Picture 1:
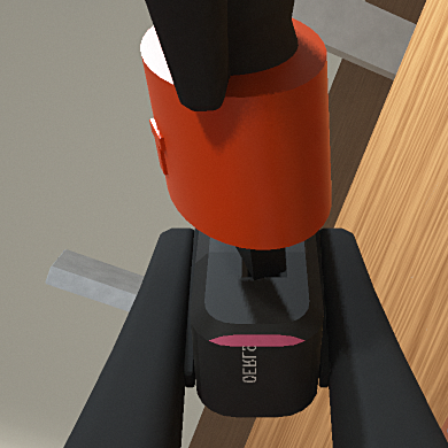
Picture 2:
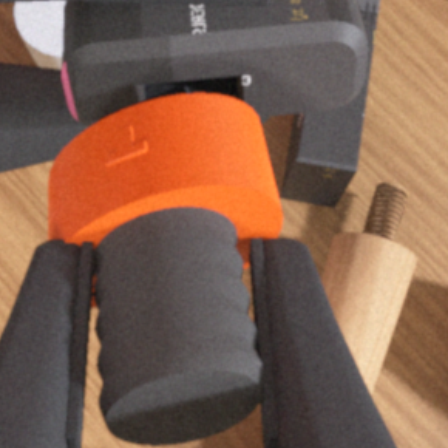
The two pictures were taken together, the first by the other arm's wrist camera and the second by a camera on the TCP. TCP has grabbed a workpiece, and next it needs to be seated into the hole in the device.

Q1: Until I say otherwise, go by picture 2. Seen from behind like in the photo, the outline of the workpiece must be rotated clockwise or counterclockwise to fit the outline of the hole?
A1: clockwise
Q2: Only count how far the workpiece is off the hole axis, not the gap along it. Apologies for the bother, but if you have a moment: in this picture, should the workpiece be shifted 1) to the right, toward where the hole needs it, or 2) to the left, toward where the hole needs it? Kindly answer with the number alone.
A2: 1
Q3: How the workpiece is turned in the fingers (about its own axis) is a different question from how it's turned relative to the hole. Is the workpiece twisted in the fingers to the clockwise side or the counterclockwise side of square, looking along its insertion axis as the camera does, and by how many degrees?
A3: the counterclockwise side, 24 degrees
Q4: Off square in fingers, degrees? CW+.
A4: -24°
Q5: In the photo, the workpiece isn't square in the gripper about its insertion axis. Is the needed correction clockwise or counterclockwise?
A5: Clockwise
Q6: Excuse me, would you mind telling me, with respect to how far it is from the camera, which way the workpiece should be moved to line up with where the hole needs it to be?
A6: Farther from the camera
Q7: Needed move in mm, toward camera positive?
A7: -1.3 mm
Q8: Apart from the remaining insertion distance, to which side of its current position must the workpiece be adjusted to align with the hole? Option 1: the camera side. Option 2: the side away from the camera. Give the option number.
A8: 2
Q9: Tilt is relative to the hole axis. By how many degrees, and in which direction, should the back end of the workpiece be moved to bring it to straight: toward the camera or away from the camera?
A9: 5°, away from the camera
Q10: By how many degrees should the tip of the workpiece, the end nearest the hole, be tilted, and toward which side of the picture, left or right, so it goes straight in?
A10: 3° to the right
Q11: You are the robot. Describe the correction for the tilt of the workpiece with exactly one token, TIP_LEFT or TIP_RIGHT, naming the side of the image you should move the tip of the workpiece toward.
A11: TIP_RIGHT
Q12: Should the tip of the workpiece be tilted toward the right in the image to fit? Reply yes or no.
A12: yes
